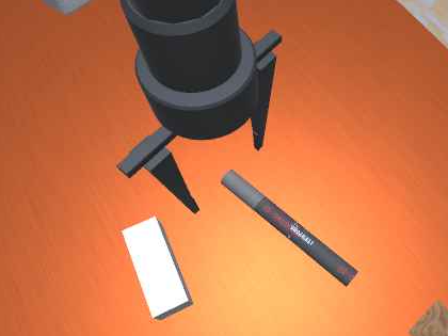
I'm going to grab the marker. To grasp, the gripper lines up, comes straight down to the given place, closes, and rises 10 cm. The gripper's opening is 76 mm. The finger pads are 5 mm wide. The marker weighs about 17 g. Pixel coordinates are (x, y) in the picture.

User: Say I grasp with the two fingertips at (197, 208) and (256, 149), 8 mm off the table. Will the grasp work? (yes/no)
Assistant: yes
